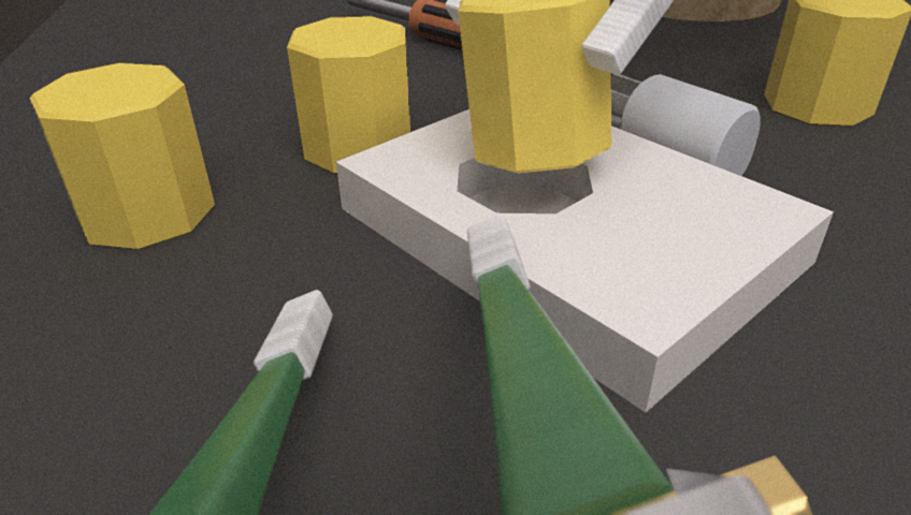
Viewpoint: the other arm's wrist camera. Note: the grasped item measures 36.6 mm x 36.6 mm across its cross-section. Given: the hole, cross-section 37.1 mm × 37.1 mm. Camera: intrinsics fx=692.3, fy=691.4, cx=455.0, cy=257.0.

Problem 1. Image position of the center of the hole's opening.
(523, 178)

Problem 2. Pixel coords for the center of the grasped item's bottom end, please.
(541, 147)

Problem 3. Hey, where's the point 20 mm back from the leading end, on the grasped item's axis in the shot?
(536, 76)

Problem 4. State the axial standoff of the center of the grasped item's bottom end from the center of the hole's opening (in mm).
7.6

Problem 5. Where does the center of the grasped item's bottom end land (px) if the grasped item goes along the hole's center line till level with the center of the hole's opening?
(539, 171)

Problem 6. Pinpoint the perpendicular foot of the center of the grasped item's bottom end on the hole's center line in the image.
(525, 154)

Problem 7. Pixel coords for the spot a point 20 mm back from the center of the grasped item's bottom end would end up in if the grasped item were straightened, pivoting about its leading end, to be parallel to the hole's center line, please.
(545, 79)

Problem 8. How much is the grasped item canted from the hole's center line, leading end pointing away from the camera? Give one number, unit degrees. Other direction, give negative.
-7

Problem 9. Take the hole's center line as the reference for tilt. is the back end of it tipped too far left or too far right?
left

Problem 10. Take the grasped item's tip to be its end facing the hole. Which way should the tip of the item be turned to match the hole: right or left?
Left

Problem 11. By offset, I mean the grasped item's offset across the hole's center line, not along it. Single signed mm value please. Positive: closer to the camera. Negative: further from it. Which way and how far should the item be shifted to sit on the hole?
4.4

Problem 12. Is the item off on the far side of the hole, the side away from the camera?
Yes
